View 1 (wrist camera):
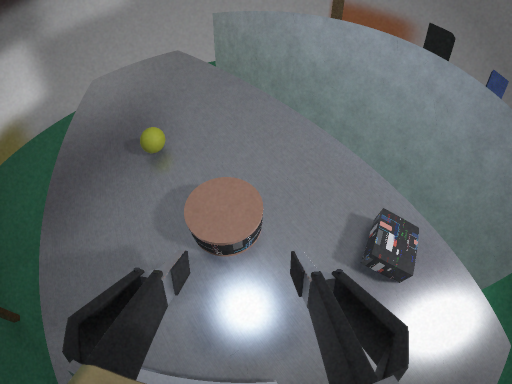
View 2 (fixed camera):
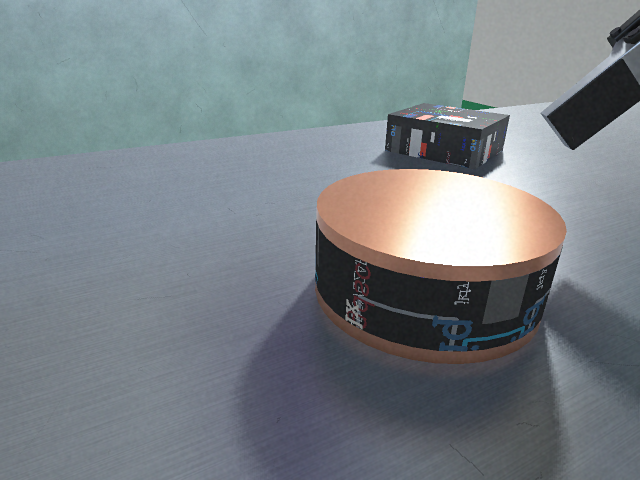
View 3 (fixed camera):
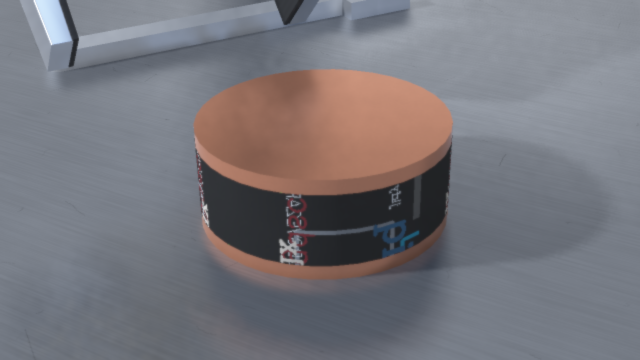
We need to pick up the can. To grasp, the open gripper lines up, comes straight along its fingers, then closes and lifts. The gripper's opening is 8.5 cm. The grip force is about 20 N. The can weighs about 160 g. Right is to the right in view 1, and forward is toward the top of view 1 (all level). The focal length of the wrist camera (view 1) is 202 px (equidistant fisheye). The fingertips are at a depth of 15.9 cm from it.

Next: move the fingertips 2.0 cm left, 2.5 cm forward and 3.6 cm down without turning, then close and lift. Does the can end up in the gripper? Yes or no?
No
